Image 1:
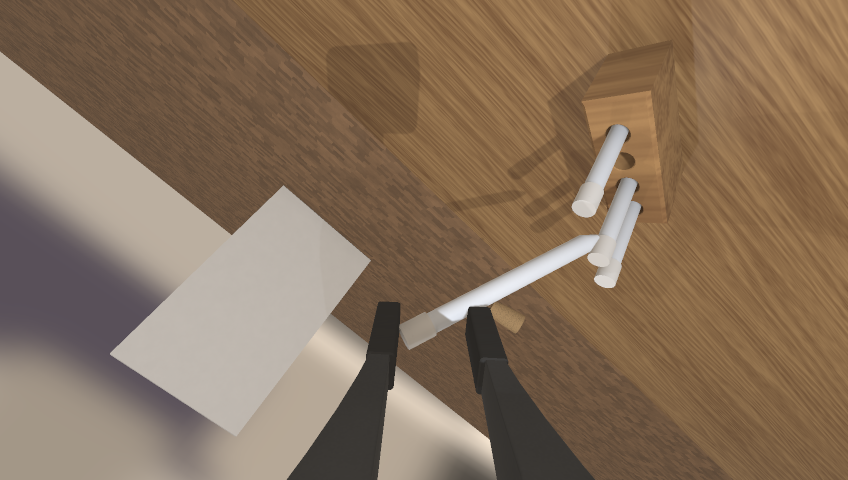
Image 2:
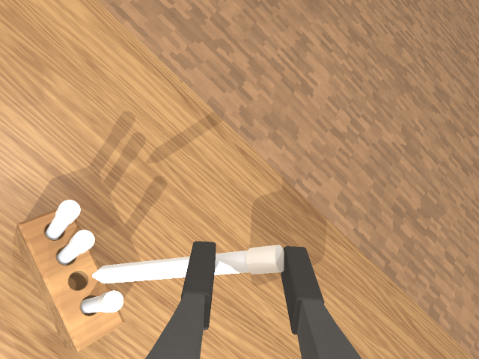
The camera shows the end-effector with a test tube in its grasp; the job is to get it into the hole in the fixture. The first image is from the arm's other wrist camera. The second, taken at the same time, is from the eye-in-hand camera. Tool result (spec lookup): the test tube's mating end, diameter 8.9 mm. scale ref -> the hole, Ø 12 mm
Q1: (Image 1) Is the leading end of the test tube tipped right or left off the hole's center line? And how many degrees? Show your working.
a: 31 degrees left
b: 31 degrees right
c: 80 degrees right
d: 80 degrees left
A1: Leading end at (597, 236)
50 mm back along its center line: (510, 282)
If it were straight, that would be at (561, 323)
The difference has a component of 63.7 px left
At about 2.46 px/mm, that's 63.7 / 2.46 = 25.9 mm
Its tail end leans asin(25.9 / 50) = 31° that way, so its leading end points right
=> b
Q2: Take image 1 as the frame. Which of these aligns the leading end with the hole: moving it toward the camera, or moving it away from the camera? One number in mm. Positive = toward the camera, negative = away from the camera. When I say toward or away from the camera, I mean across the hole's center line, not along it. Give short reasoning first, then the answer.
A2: Leading end at (597, 236), hole at (622, 161)
Gap along the axis ≈ 58.4 mm
Pushed straight in, it lands at (629, 159)
Its miss has a component of 3.7 px toward the camera
Scale that way ≈ 1.5 px/mm
Offset = 3.7 / 1.5 = 2.5 mm
=> -2.5
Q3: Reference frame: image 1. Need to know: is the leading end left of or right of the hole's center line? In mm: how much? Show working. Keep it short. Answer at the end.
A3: Leading end at (597, 236), hole at (622, 161)
Gap along the axis ≈ 58.4 mm
Pushed straight in, it lands at (629, 159)
Its miss has a component of 5.4 px right
Scale that way ≈ 1.98 px/mm
Offset = 5.4 / 1.98 = 2.7 mm
=> right, 2.7 mm
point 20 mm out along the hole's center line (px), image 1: (612, 185)
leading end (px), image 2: (93, 275)
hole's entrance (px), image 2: (78, 280)
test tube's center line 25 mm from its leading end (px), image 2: (131, 272)
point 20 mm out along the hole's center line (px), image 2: (84, 277)
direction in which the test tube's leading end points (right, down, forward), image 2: [-0.88, 0.17, 0.44]
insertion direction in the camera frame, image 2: [-0.51, 0.30, 0.81]
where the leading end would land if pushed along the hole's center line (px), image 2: (74, 284)
